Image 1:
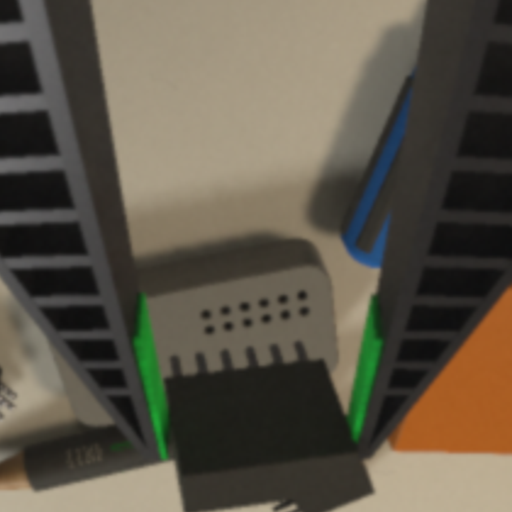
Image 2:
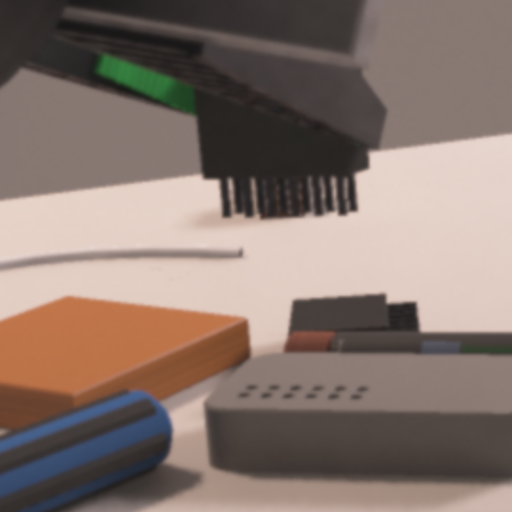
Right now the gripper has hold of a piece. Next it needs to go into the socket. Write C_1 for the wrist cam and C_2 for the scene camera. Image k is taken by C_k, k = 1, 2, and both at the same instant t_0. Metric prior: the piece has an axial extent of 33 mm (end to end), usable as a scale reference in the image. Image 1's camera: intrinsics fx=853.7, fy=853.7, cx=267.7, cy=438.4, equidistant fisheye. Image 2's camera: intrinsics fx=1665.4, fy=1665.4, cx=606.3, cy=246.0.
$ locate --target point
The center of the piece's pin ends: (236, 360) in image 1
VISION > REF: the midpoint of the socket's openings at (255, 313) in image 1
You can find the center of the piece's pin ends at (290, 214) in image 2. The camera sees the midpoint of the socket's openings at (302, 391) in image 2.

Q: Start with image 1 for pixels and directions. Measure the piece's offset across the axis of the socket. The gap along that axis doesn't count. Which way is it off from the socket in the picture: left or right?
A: Left

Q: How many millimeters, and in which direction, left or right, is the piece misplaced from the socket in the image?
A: 6.7 mm, left

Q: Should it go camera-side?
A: No.

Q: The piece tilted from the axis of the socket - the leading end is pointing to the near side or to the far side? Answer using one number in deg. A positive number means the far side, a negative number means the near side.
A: -5

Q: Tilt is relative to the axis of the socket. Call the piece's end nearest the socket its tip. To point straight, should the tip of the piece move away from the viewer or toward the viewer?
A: away

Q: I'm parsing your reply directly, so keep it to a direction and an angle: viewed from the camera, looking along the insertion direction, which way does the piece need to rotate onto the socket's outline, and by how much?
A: counterclockwise 8°

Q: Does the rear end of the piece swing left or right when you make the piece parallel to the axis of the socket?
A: left
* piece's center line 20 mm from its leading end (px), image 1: (256, 430)
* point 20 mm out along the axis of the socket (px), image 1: (267, 359)
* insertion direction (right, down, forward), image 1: [-0.16, -0.67, 0.72]
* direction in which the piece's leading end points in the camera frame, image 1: [-0.21, -0.72, 0.66]
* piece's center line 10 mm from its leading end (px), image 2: (285, 165)
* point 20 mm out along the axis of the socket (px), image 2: (295, 304)
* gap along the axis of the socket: 45.2 mm
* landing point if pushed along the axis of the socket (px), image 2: (307, 426)
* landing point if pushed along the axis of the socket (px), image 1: (213, 249)
